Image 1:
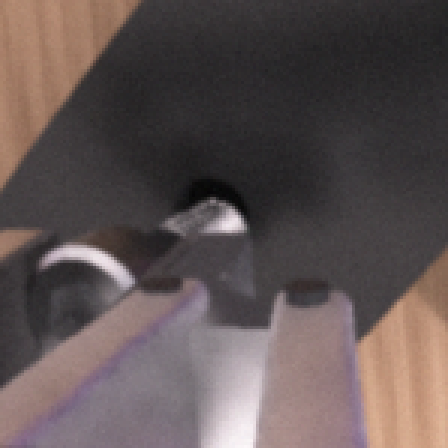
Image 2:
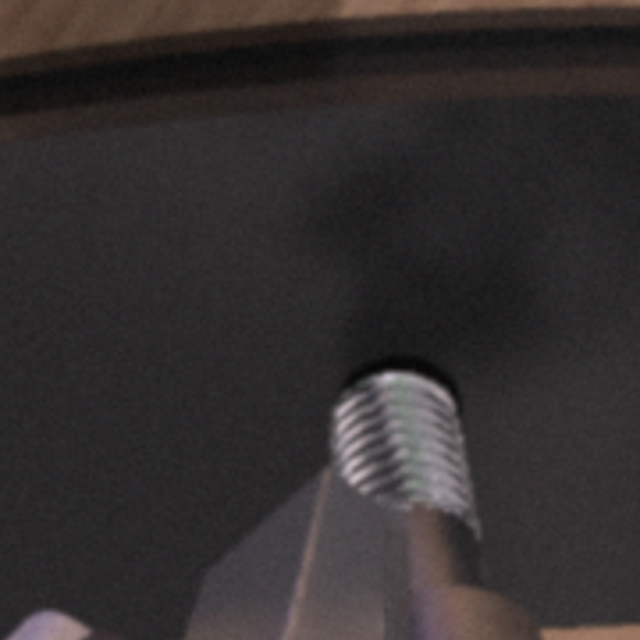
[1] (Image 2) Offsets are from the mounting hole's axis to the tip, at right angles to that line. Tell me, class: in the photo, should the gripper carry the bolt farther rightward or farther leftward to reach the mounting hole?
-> It should carry it farther rightward.
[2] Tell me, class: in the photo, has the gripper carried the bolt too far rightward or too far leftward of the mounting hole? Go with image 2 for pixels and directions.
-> It has carried it too far leftward.
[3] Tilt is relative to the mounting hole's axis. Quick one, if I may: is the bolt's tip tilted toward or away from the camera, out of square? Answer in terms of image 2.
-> Toward
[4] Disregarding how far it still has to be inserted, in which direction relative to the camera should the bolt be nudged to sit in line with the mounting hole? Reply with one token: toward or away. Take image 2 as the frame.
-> away
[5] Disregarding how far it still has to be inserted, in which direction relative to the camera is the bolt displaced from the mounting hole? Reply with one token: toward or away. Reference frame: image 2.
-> toward
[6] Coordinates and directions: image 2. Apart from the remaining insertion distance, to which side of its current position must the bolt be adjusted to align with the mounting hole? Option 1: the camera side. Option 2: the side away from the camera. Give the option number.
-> 2
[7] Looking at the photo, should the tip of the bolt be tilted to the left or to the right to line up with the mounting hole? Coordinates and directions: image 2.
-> To the right.
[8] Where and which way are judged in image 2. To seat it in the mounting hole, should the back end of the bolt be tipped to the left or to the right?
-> left
